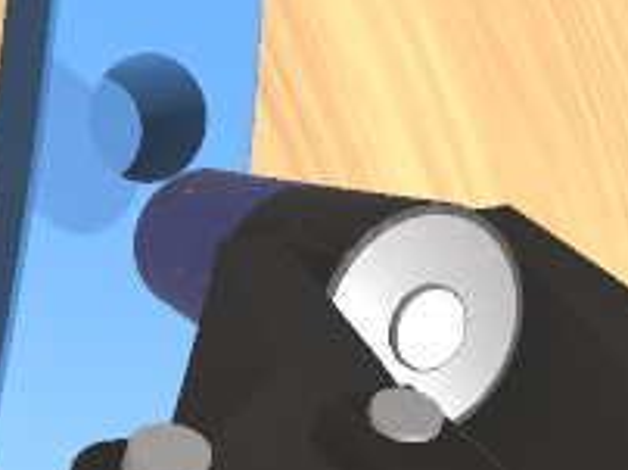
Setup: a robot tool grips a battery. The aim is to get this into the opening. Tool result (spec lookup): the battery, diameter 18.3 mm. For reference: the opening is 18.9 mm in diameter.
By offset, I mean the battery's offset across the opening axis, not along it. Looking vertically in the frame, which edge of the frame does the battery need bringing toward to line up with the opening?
The top edge
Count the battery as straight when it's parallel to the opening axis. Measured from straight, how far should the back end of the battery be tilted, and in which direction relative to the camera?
10°, away from the camera
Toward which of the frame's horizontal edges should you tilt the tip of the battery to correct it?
Toward the bottom edge
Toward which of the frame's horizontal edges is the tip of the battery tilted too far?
Toward the top edge
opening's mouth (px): (149, 117)
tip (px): (201, 239)
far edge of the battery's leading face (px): (267, 233)
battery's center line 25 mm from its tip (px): (261, 263)
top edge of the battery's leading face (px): (199, 168)
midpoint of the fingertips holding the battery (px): (344, 335)
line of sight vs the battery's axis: 17 deg
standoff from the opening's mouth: 19 mm
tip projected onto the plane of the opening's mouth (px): (145, 237)
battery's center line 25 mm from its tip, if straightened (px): (296, 242)
